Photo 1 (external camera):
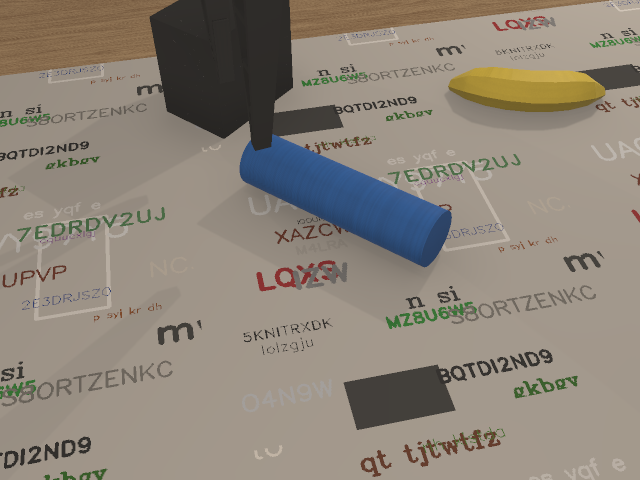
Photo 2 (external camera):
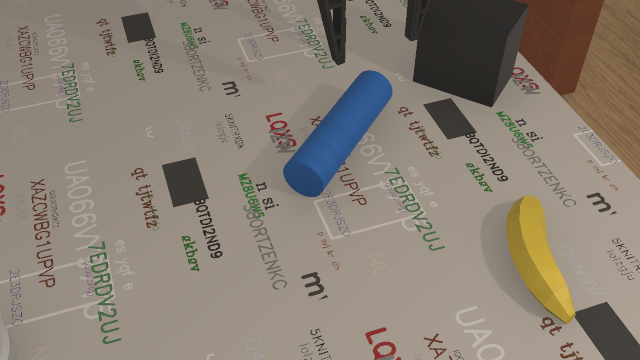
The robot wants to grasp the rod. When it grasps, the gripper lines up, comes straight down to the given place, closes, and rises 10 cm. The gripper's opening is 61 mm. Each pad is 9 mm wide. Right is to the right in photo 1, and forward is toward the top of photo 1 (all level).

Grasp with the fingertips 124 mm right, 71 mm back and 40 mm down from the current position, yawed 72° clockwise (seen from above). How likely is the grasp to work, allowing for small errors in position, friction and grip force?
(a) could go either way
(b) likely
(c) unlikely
c
